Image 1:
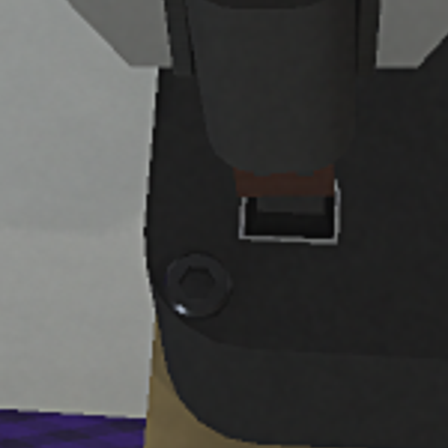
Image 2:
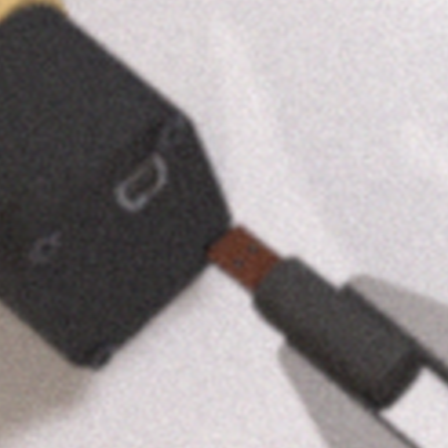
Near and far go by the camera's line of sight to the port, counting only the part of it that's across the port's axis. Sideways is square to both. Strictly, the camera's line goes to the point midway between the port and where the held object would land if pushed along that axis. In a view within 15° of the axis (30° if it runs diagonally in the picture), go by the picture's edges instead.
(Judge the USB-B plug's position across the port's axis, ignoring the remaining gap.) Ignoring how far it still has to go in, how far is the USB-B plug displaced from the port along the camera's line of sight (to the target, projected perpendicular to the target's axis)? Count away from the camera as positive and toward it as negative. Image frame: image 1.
-4.8 mm
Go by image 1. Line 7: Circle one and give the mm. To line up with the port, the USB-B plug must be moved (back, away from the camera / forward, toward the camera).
Back, away from the camera, 4.8 mm
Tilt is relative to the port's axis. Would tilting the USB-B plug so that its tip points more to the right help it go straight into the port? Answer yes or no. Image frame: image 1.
no
